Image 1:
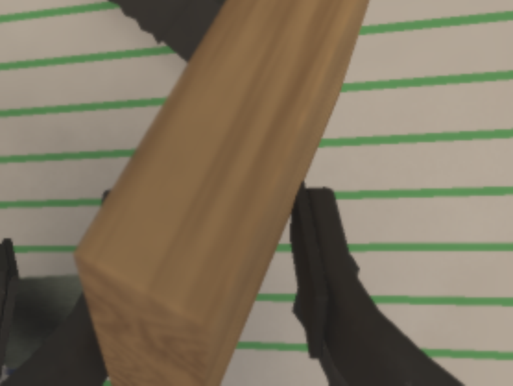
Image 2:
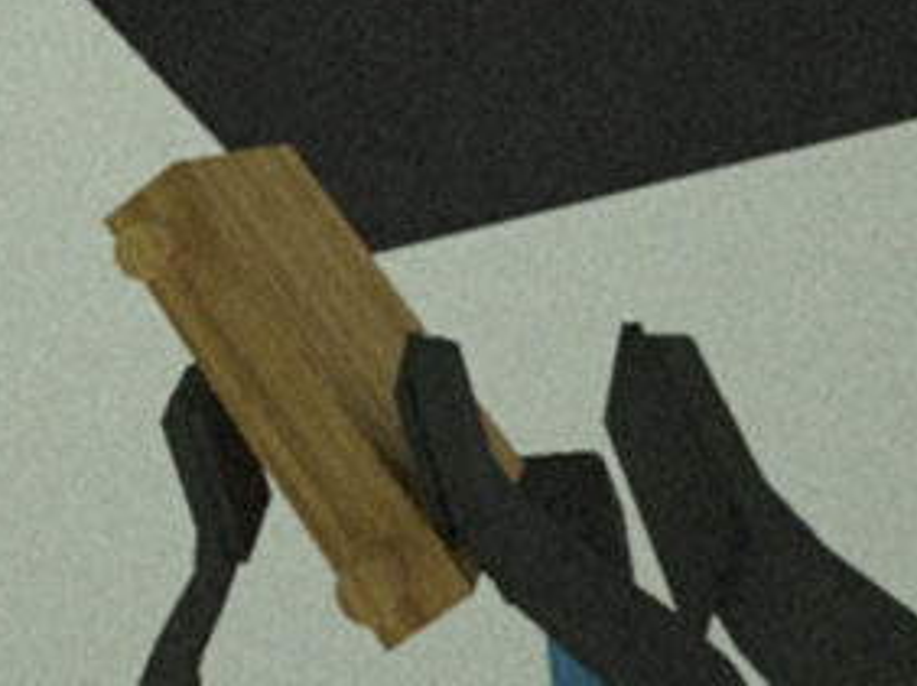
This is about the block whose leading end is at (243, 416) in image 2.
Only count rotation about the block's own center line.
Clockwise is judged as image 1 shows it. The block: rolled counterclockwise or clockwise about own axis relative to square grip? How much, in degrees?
Clockwise, 27°

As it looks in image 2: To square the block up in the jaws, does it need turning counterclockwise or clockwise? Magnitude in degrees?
Clockwise, 27°

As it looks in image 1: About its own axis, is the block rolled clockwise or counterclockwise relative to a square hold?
Clockwise

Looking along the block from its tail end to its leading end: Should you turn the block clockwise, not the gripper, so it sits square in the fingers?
No
